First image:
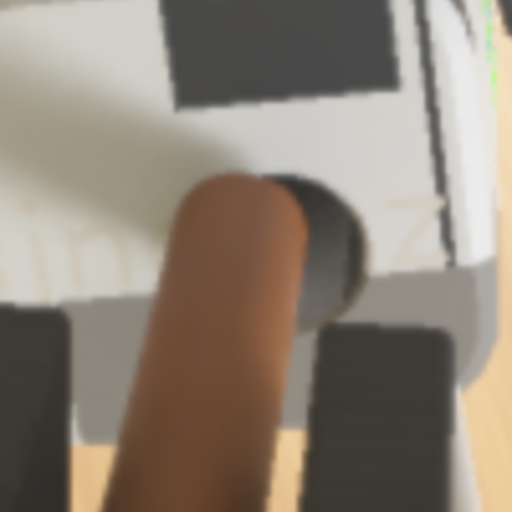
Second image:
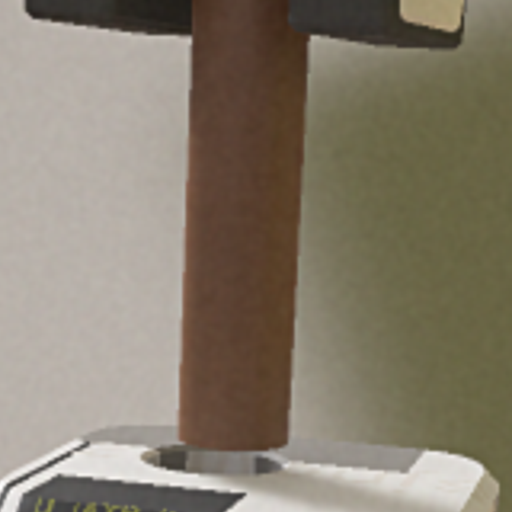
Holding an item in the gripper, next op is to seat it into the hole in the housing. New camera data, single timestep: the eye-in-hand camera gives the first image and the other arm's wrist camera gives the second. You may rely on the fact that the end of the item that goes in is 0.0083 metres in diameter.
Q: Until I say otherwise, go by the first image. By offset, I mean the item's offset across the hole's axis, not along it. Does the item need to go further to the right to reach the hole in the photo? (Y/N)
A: Y
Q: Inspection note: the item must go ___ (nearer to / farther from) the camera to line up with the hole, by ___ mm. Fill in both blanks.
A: Farther from, 2.0 mm
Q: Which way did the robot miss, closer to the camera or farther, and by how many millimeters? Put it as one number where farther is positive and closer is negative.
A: -2.0 mm
